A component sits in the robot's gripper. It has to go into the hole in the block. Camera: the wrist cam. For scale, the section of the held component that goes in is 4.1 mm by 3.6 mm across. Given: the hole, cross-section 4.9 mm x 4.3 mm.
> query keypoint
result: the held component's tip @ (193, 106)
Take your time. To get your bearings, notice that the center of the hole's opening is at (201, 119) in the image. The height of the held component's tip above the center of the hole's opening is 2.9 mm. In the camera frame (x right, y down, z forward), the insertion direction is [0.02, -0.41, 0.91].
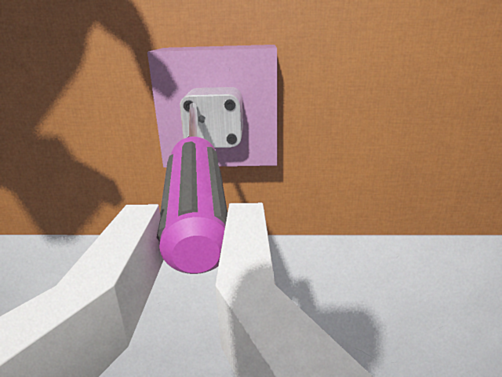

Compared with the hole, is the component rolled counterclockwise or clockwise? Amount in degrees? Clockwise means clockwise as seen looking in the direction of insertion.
Hard to tell from this view: probably between 25° clockwise and 8° counterclockwise. A closer look or another angle would help.

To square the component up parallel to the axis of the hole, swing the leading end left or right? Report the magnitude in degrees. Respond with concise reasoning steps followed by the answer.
Leading end at (193, 106)
50 mm back along its center line: (193, 137)
If it were straight, that would be at (172, 131)
The difference has a component of 20.4 px right
At about 2.34 px/mm, that's 20.4 / 2.34 = 8.7 mm
Its tail end leans asin(8.7 / 50) = 10° that way, so its leading end points left
Answer: Right, 10°

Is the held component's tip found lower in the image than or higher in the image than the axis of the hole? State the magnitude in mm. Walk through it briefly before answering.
Leading end at (193, 106), hole at (201, 119)
Gap along the axis ≈ 2.9 mm
Pushed straight in, it lands at (194, 104)
Its miss has a component of 14.1 px up in the image
Scale that way ≈ 1.76 px/mm
Offset = 14.1 / 1.76 = 8.0 mm
Answer: Higher, 8.0 mm

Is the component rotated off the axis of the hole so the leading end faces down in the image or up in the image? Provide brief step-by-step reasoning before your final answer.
Leading end at (193, 106)
50 mm back along its center line: (193, 137)
If it were straight, that would be at (172, 131)
The difference has a component of 7.1 px down in the image
At about 2.28 px/mm, that's 7.1 / 2.28 = 3.1 mm
Its tail end leans asin(3.1 / 50) = 4° that way, so its leading end points up in the image
Answer: Up
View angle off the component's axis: 15°
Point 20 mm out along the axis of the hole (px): (195, 128)
